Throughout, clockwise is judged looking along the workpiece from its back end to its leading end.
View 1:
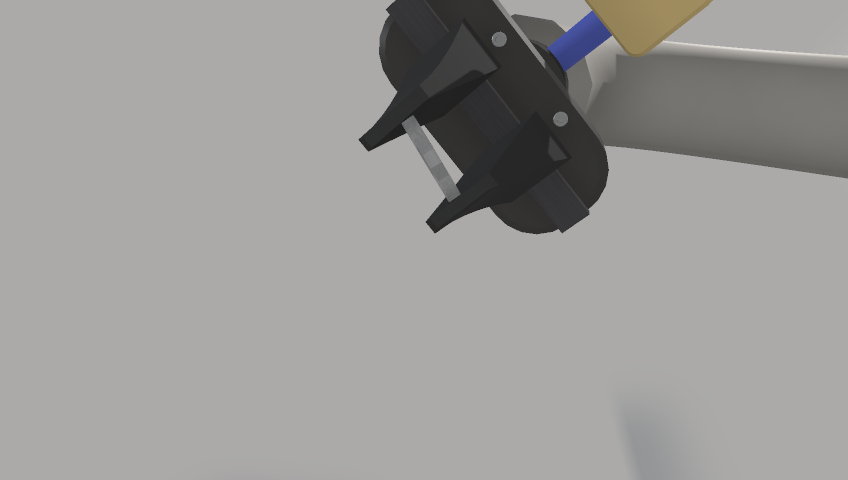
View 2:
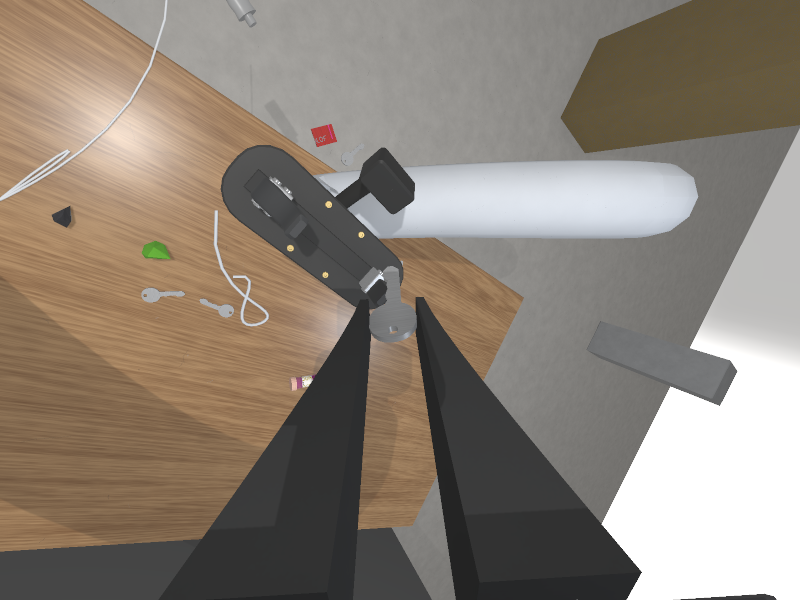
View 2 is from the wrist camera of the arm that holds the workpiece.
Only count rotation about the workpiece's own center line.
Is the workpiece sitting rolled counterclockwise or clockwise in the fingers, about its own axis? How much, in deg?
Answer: counterclockwise, 8 degrees
